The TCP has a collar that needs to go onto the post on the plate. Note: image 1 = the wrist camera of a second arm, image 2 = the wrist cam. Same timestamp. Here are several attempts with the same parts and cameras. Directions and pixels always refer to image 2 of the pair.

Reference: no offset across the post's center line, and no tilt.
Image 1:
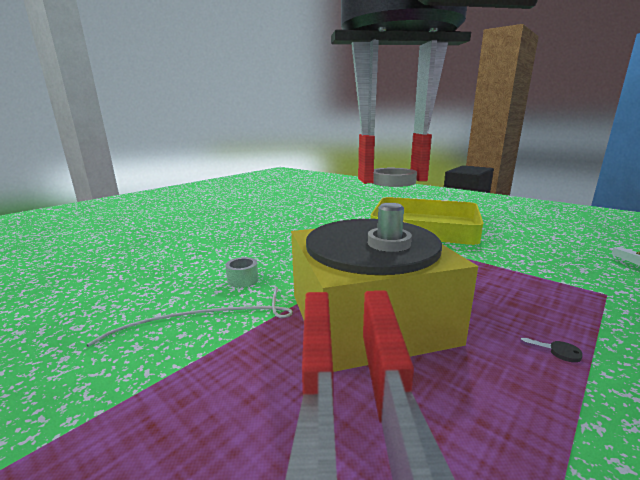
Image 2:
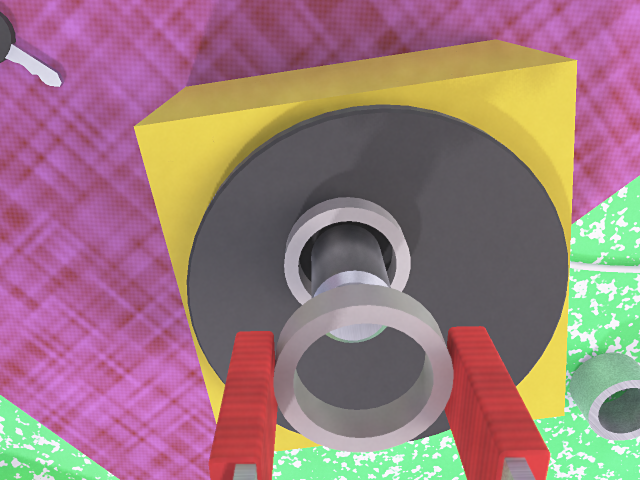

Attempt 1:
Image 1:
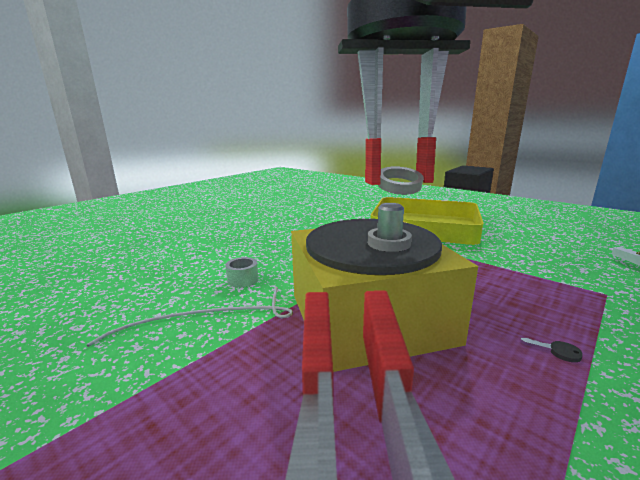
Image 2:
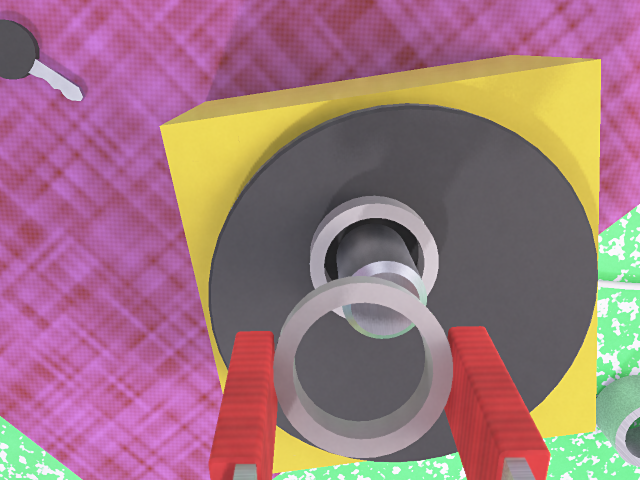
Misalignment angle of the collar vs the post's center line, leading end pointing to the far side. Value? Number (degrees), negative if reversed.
13

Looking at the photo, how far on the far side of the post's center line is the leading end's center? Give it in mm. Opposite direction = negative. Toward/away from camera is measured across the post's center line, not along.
3.6

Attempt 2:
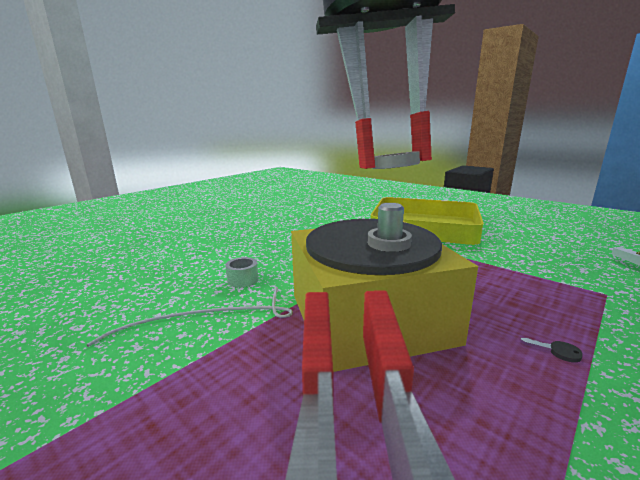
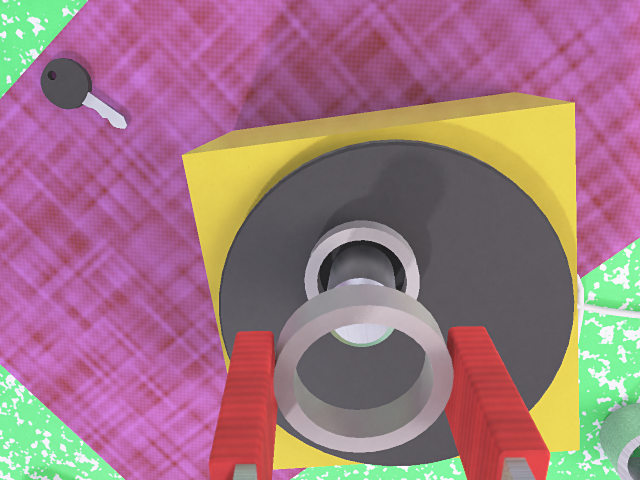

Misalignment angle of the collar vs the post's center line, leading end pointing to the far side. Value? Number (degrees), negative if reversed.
-7

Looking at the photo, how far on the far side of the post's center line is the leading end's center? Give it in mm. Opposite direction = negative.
-5.1

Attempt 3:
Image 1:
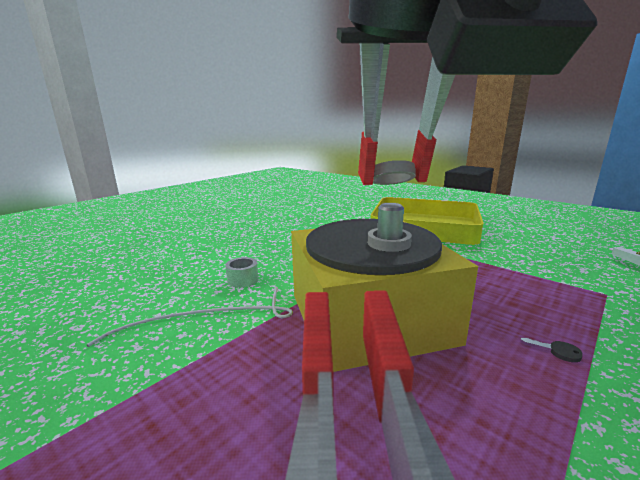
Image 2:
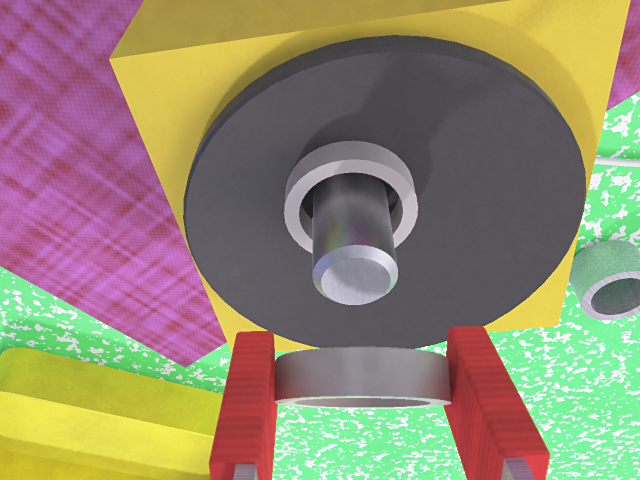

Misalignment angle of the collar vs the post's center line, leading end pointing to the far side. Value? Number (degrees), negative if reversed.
-27

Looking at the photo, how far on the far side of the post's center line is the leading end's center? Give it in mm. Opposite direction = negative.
0.9
